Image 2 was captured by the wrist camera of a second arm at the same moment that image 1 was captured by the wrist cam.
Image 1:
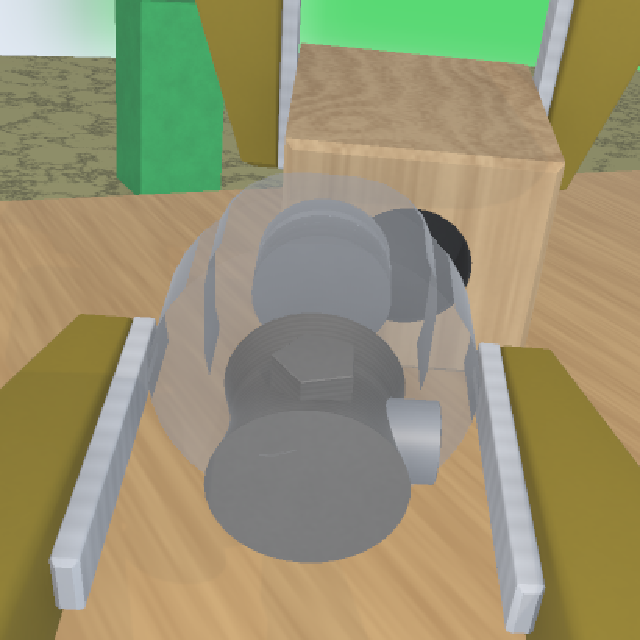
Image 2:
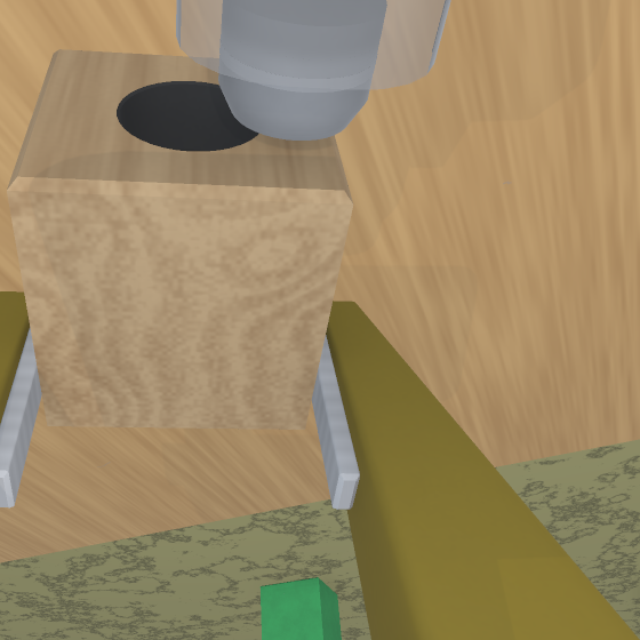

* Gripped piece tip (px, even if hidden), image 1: [325, 246]
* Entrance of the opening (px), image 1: [406, 267]
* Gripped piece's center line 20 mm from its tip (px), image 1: [318, 337]
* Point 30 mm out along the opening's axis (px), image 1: [415, 412]
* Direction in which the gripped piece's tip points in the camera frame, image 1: [-0.02, -0.59, 0.81]
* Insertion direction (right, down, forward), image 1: [-0.02, -0.59, 0.81]
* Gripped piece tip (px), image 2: [290, 110]
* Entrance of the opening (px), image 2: [191, 113]
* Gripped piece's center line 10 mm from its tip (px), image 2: [302, 14]
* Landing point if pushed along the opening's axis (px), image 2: [287, 133]
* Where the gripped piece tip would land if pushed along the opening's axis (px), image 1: [326, 236]
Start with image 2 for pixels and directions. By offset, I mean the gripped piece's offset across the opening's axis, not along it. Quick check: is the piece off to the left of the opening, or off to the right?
It's off to the right.
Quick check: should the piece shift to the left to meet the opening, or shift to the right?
It should shift to the left.
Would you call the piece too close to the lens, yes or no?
Yes
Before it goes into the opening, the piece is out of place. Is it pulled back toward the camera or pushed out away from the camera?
Pulled back
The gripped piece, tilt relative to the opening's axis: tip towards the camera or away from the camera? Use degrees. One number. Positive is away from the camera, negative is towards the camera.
0
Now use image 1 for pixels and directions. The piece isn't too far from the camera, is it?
No, it isn't.
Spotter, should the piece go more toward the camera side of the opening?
No
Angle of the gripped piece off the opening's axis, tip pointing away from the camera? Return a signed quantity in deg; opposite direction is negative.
0
